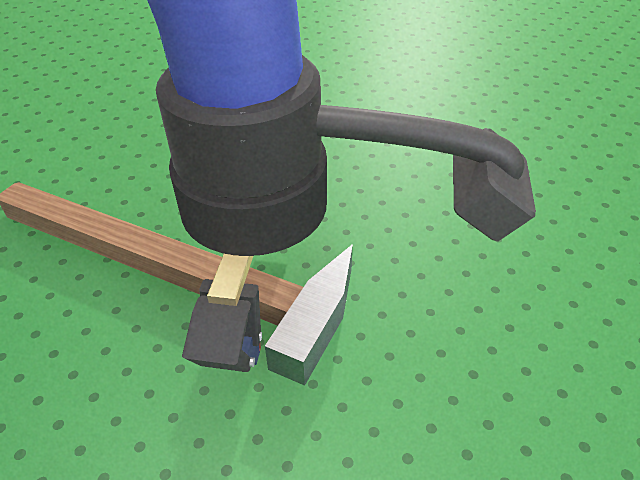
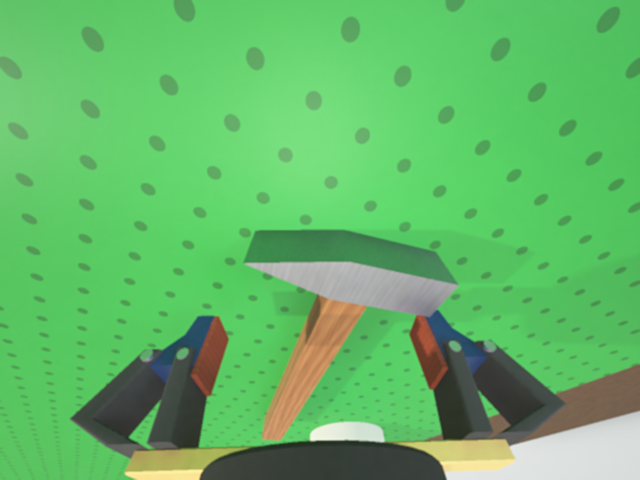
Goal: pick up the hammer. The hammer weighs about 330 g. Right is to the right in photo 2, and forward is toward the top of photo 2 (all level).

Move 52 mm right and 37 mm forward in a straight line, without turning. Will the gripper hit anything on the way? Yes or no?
Yes
